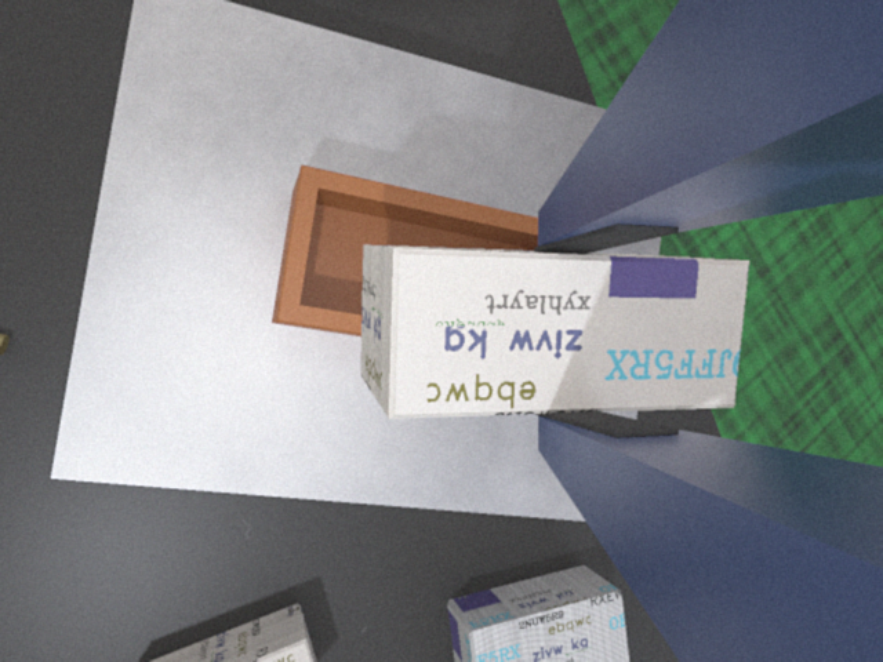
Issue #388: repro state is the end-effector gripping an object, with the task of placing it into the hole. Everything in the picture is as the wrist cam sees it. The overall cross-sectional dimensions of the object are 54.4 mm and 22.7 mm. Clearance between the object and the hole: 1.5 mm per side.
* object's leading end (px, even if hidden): (509, 312)
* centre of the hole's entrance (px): (435, 270)
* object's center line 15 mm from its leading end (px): (541, 322)
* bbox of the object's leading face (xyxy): [364, 249, 641, 370]
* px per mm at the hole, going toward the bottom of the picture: 4.4
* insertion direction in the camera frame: [-0.29, 0.00, 0.96]
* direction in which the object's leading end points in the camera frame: [-0.26, -0.14, 0.96]
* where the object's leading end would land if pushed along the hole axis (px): (456, 316)
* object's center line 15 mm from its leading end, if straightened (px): (544, 309)
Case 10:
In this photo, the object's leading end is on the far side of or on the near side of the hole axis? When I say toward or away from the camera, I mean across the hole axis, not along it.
far side
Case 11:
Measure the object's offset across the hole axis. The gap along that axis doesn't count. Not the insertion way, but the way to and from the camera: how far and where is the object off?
2.9 mm too far from the camera
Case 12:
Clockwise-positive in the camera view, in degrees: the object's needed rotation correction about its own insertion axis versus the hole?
9°
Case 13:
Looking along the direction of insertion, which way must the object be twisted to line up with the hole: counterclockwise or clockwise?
clockwise
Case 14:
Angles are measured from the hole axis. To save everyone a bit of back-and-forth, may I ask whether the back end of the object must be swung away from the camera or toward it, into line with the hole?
Away
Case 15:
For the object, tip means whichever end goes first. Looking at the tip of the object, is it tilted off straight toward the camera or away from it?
Away
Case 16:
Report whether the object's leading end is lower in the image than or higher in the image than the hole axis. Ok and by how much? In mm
11.2 mm lower
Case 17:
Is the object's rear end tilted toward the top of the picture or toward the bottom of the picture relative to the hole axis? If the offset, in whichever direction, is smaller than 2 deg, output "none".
down
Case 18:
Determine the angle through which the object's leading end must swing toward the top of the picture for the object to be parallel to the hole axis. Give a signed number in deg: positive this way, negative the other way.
-8
